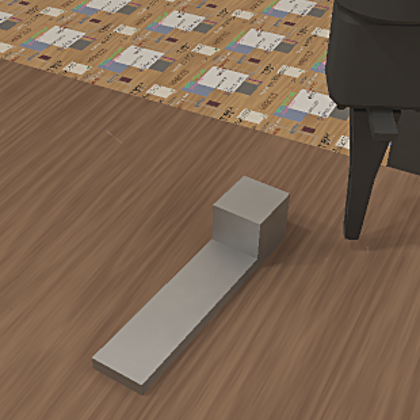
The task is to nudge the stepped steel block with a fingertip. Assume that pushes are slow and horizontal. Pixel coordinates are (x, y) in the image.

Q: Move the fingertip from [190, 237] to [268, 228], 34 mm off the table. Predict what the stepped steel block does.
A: It slides along with almost no turn.

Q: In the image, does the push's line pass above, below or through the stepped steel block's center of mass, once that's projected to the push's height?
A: Through it
